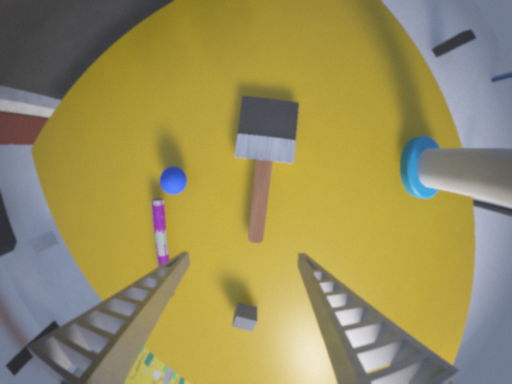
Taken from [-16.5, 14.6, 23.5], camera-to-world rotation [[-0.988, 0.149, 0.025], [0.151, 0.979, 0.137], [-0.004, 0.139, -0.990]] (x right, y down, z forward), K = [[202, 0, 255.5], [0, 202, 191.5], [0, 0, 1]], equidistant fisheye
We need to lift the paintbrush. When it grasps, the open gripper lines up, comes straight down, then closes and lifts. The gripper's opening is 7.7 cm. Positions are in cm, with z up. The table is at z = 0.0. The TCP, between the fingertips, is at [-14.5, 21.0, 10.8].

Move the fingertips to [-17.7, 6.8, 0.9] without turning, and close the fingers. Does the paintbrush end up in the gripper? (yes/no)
no

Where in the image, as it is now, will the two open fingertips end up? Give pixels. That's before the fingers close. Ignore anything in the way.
[223, 96] and [290, 96]

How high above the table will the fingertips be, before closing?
0.9 cm

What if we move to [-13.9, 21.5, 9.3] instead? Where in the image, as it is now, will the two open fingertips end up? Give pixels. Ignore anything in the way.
[189, 256] and [287, 258]

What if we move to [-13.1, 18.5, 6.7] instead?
[182, 213] and [269, 214]

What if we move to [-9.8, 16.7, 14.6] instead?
[89, 222] and [204, 230]

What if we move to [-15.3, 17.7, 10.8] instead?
[188, 213] and [304, 213]
